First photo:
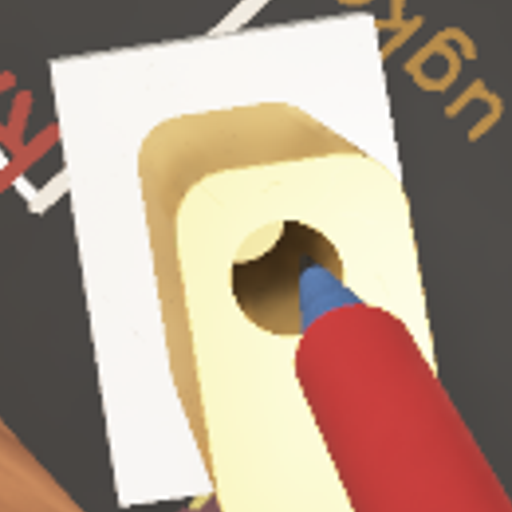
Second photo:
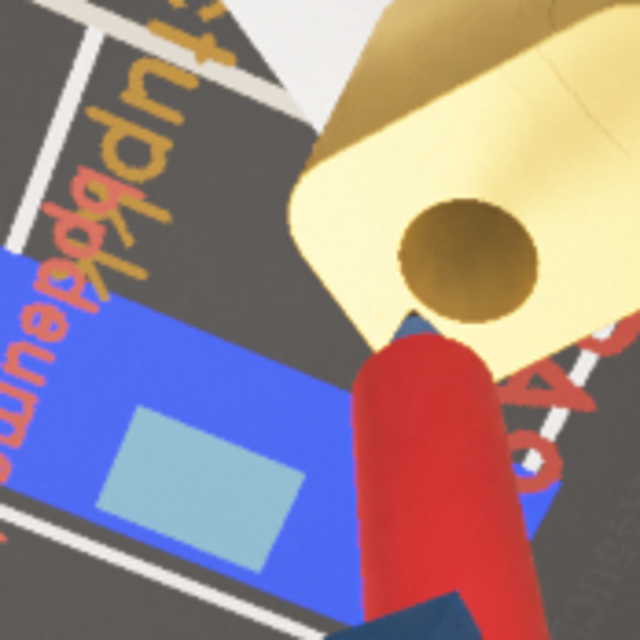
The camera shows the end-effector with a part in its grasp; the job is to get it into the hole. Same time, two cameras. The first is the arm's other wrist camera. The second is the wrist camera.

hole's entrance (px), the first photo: (287, 278)
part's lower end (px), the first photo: (304, 258)
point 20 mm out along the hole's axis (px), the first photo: (318, 317)
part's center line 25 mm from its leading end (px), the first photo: (354, 358)
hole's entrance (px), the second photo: (468, 262)
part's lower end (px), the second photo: (412, 314)
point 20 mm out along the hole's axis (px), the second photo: (442, 344)
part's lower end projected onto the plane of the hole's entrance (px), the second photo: (427, 273)
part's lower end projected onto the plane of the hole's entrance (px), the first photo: (289, 241)

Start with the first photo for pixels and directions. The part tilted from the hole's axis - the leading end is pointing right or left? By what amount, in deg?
left, 2°

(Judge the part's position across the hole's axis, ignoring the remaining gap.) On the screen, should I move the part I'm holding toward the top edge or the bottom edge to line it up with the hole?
bottom

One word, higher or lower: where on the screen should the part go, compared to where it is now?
lower

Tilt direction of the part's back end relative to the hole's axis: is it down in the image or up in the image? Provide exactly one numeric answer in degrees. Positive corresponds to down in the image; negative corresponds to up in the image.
15
